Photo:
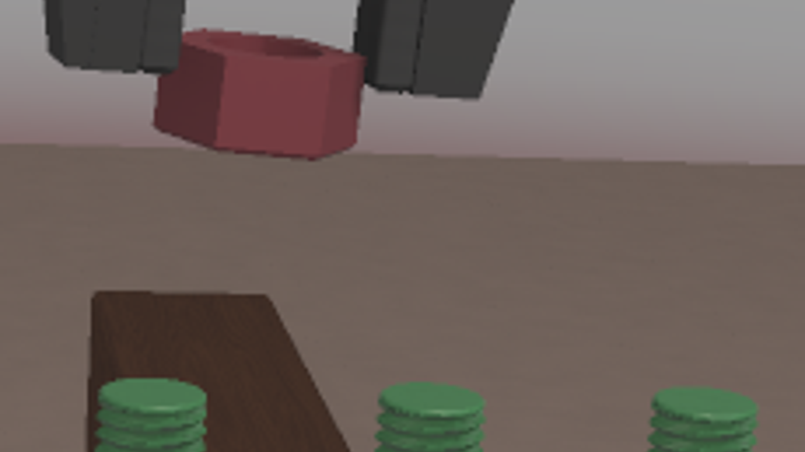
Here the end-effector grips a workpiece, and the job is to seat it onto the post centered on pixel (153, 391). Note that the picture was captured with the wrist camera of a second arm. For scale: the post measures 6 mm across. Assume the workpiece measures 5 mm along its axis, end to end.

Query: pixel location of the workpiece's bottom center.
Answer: (254, 140)
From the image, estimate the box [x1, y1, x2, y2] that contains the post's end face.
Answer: [99, 376, 206, 407]
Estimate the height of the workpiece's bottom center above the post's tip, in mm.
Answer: 13 mm
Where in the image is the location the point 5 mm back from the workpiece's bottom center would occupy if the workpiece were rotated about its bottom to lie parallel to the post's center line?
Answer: (259, 48)
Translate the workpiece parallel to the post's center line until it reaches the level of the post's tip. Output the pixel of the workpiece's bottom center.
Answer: (240, 379)
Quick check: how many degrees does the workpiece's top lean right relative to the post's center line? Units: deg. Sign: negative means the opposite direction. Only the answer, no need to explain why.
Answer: 4
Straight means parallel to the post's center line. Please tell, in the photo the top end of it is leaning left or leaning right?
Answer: right
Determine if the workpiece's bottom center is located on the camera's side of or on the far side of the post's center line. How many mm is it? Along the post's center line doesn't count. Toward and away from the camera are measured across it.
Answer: Far side, 3 mm
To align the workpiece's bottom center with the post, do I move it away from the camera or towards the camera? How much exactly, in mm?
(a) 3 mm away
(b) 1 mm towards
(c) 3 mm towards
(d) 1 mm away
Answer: c
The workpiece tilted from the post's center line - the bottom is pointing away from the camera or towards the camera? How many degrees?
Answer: Towards, 2 degrees
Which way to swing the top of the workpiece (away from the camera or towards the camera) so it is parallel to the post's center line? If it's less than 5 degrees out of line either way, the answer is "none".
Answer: none
